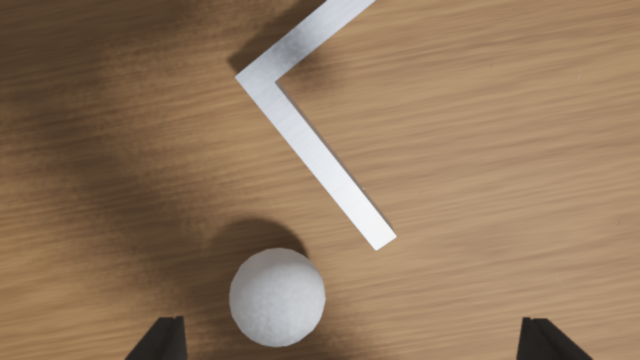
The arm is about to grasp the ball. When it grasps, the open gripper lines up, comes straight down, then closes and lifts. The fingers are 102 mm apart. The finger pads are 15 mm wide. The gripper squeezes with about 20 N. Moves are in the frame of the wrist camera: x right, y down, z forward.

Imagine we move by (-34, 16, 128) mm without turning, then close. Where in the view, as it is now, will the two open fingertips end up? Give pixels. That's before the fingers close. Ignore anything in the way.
(189, 290) and (365, 290)

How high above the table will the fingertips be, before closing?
34 mm

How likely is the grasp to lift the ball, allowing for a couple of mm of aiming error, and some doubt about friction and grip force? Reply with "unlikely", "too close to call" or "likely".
likely
